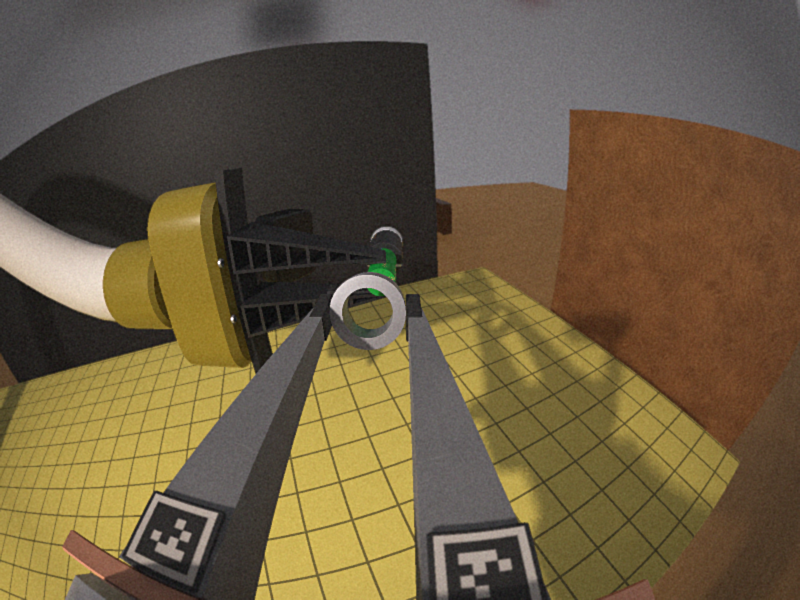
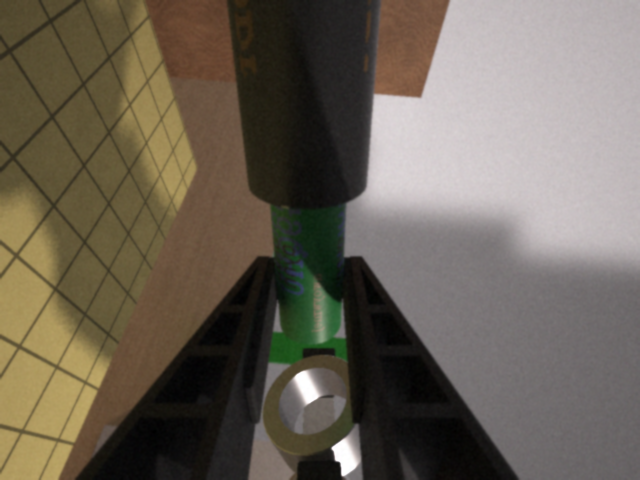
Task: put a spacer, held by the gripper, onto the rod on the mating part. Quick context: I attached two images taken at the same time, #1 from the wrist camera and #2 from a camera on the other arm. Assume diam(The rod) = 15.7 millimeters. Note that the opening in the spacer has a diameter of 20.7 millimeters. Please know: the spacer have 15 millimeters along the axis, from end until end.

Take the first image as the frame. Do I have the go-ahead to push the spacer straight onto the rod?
Not yet. Swing the spacer's back end 3 degrees right and 16 degrees away from the camera, pivoting on its leading end. Move the spacer 3.0 mm right. Then slide it straight on.
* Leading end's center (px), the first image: (370,306)
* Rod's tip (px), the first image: (380,282)
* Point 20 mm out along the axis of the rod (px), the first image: (378,298)
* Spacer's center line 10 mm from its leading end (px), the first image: (368,311)
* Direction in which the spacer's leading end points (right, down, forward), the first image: [-0.01, -0.16, 0.99]
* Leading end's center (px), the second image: (312,398)
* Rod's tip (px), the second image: (310,320)
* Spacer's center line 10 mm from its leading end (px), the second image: (321,417)
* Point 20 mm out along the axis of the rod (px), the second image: (311,371)
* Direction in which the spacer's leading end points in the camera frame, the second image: [-0.28, -0.81, -0.51]
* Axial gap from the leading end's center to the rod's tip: 28.3 mm
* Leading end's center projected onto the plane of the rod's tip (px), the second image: (310,329)
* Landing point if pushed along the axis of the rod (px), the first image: (374,282)
